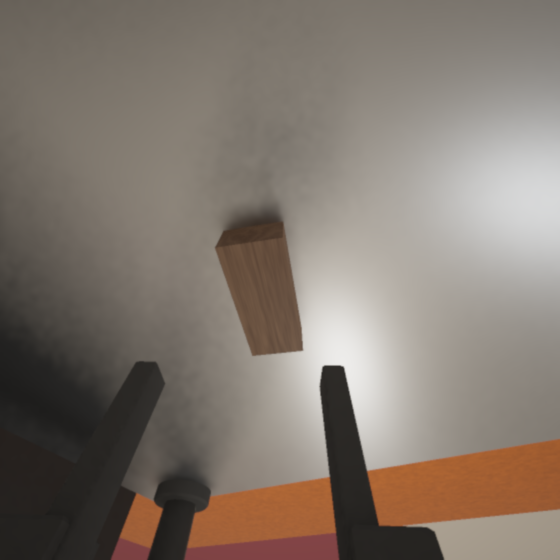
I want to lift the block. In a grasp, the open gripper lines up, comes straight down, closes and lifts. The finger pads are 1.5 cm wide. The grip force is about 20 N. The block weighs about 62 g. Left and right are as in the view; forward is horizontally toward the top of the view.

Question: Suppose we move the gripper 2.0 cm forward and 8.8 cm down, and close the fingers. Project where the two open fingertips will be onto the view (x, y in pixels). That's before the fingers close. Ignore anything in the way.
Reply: (208, 237) and (308, 238)

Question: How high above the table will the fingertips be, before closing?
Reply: 0.9 cm

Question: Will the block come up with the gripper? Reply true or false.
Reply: true

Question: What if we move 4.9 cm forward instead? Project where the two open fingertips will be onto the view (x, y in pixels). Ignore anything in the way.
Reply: (121, 270) and (334, 273)

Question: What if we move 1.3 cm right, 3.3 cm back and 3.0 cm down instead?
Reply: (220, 364) and (332, 367)

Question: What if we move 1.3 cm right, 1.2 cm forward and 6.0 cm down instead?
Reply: (220, 270) and (333, 272)

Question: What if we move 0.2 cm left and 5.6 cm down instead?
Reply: (196, 291) and (306, 293)

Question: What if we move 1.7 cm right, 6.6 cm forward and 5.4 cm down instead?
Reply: (212, 173) and (359, 174)

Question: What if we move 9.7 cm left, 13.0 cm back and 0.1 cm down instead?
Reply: (72, 485) and (164, 488)

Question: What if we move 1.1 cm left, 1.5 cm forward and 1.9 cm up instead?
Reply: (92, 393) and (294, 397)
